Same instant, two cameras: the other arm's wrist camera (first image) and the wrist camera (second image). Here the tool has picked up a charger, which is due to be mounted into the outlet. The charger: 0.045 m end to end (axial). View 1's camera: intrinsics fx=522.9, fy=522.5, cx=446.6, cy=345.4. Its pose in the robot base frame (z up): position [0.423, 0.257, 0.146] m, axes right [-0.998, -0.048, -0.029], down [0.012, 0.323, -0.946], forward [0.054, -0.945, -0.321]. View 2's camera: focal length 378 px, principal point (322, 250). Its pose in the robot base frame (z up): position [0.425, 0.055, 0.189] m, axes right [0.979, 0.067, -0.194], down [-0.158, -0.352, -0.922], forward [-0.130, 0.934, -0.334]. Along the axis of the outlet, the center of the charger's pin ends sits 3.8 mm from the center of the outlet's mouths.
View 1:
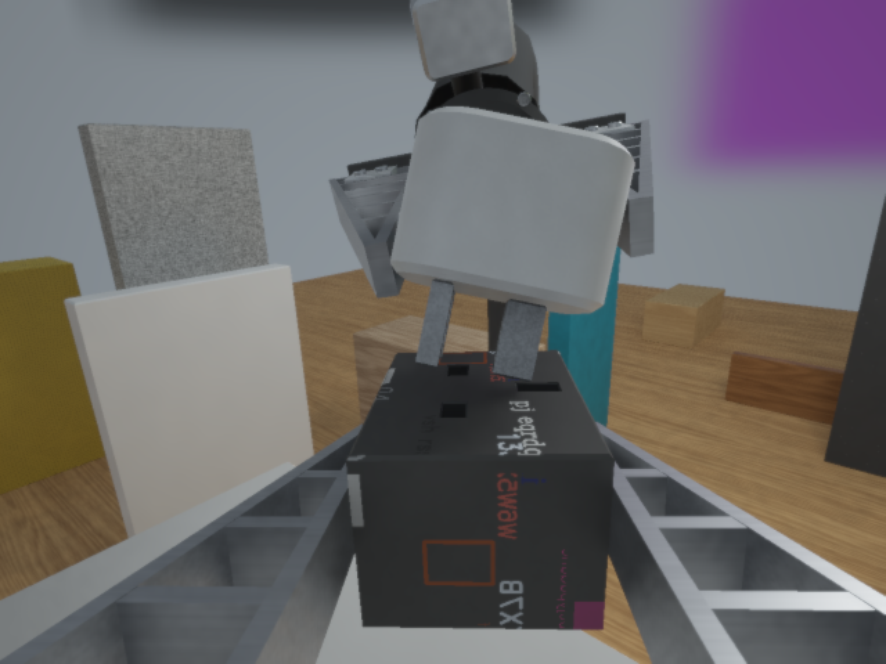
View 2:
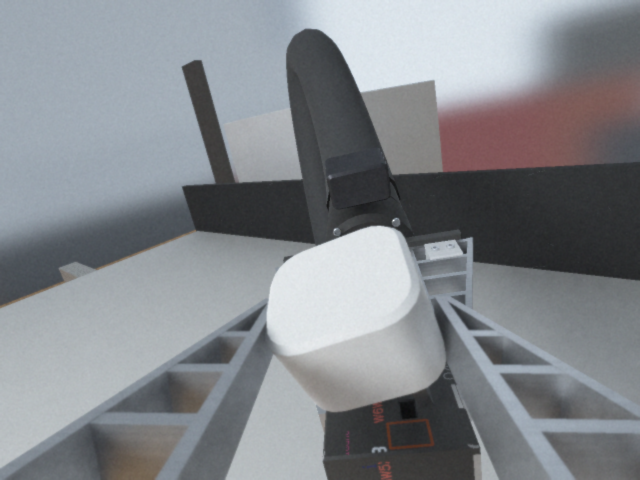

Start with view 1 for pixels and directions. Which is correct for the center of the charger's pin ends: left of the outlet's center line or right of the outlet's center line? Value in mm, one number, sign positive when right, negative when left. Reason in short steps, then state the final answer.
Tip at (475, 370), outlet at (501, 387)
Gap along the axis ≈ 3.8 mm
Pushed straight in, it lands at (475, 387)
Its miss has a component of 26.2 px left
Scale that way ≈ 4.81 px/mm
Offset = 26.2 / 4.81 = 5.4 mm
=> -5.4
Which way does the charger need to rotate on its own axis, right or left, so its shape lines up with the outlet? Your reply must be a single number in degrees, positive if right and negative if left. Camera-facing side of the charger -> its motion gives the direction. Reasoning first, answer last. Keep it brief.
Across its tip, its midline runs from (420, 358) to (529, 381)
Matched to the outlet, that would run from (420, 358) to (529, 381)
So it's rolled about 0°
=> 0
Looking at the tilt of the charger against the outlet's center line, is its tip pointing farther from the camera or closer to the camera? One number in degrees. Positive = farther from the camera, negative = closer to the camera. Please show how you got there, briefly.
If it were straight, the charger would be seen about 70° from end-on
It's seen about 85° from end-on
Its back end leans 85 - 70 = 15° farther from the camera, so its tip points closer to the camera
=> -15
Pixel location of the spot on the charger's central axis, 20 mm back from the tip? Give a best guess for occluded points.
(495, 275)
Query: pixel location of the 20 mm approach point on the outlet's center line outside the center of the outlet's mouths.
(501, 292)
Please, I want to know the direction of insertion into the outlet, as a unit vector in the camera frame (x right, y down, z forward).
[0.03, 0.96, 0.29]
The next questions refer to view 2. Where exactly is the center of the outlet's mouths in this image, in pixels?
(373, 386)
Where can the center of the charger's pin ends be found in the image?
(388, 375)
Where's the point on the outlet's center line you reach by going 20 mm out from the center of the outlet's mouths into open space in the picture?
(364, 335)
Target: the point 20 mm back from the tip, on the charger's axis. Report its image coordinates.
(367, 337)
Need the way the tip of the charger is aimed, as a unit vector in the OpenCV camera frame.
[0.41, 0.73, 0.54]
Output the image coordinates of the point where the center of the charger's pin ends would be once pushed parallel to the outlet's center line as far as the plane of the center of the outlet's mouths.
(390, 384)
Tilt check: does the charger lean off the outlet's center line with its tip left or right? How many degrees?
13 deg right
